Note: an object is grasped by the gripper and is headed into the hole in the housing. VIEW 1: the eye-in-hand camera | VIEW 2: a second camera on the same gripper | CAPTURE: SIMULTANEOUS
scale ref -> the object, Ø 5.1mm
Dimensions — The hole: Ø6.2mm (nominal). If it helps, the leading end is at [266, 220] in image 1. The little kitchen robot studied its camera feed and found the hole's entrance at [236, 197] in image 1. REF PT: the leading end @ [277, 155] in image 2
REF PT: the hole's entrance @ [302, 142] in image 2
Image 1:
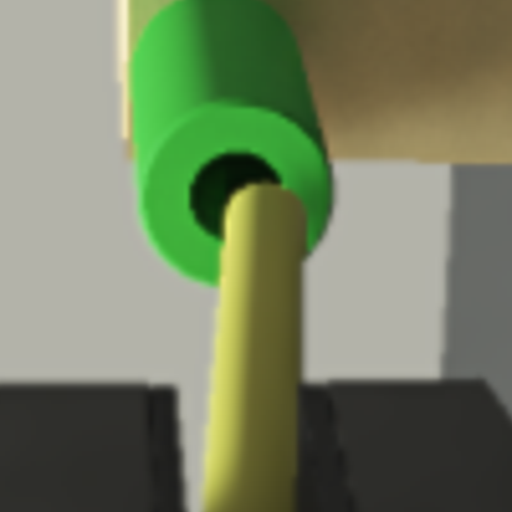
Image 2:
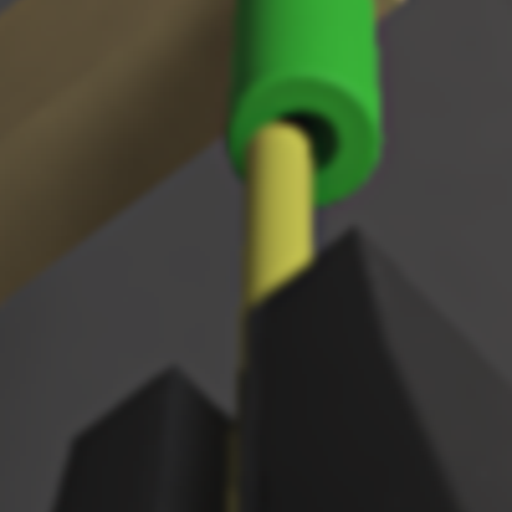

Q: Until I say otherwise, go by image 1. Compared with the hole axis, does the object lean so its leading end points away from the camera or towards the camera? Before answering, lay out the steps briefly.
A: If it were straight, the object would be seen about 18° from end-on
It's seen about 21° from end-on
Its tail end leans 21 - 18 = 3° away from the camera, so its leading end points towards the camera
Answer: Towards
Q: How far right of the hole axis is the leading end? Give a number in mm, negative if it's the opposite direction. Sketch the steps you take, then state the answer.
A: Leading end at [266, 220], hole at [236, 197]
Gap along the axis ≈ 1.6 mm
Pushed straight in, it lands at [265, 213]
Its miss has a component of 25.0 px right
Scale that way ≈ 15.57 px/mm
Offset = 25.0 / 15.57 = 1.6 mm
Answer: 1.6
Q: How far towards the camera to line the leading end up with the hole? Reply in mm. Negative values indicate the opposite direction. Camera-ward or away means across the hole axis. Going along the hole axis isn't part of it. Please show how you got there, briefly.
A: Image 1: leading end at [266, 220], hole at [236, 197]
Image 2: leading end at [277, 155], hole at [302, 142]
Let g be the gap along the axis, d the offset away from image 1's camera, and s the offset to the right in image 1
s ≈ 1.6 mm
In image 1 it looks 1.8 mm out along the axis: 0.29 g + 0.96 d - 0.01 s = 1.8
In image 2 it looks 1.1 mm out along the axis: 0.45 g - 0.55 d + 0.7 s = 1.1
Solving: g = 1.7 mm, d = 1.4 mm
Answer: 1.4
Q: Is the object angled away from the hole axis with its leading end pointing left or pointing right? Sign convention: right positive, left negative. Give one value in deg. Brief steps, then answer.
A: Leading end at [266, 220]
30 mm back along its center line: [255, 419]
If it were straight, that would be at [297, 383]
The difference has a component of 47.7 px left
At about 18.31 px/mm, that's 47.7 / 18.31 = 2.6 mm
Its tail end leans asin(2.6 / 30) = 5° that way, so its leading end points right
Answer: 5
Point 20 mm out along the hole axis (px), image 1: [253, 296]
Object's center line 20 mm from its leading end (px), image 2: [276, 251]
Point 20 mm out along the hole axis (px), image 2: [302, 261]
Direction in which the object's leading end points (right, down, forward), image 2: [0.03, -0.28, 0.96]
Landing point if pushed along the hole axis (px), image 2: [277, 146]
